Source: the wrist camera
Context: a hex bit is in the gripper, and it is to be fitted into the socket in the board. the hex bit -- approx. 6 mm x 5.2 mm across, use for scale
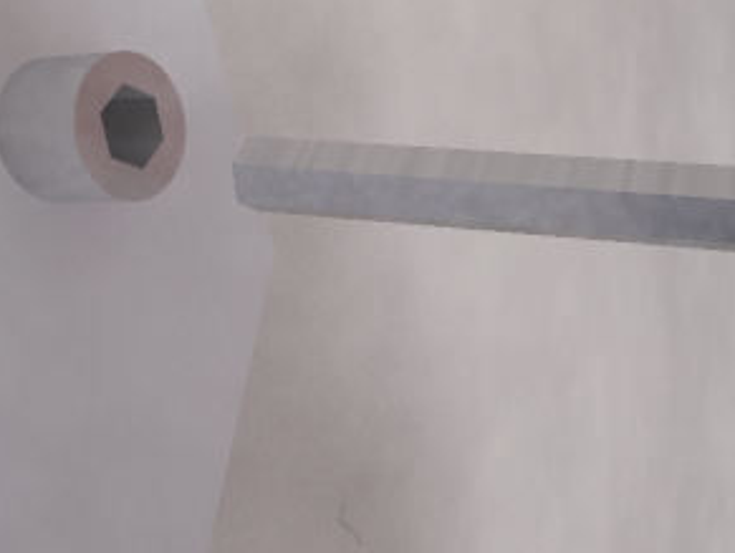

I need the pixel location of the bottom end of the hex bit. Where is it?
[249, 173]
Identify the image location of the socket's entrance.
[133, 126]
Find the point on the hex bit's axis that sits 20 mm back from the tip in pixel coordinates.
[501, 192]
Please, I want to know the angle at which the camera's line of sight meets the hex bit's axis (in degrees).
60
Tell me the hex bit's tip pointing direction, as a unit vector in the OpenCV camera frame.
[-0.96, -0.08, 0.28]
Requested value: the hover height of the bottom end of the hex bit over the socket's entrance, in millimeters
8
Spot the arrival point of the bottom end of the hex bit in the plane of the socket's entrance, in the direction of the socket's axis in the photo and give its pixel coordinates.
[169, 175]
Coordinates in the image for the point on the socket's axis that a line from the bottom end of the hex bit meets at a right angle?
[215, 123]
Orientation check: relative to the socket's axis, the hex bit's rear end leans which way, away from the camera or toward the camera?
Away
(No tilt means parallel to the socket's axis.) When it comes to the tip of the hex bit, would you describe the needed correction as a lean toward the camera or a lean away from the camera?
Away
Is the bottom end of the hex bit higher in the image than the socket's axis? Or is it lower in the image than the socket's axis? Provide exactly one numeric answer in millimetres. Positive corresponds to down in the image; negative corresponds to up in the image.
4
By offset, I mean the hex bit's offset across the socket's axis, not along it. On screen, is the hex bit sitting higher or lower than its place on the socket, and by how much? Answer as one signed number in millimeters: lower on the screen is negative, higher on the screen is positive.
-4 mm
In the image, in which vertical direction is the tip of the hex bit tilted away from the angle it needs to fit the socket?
Up
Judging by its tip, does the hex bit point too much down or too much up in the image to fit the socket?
up
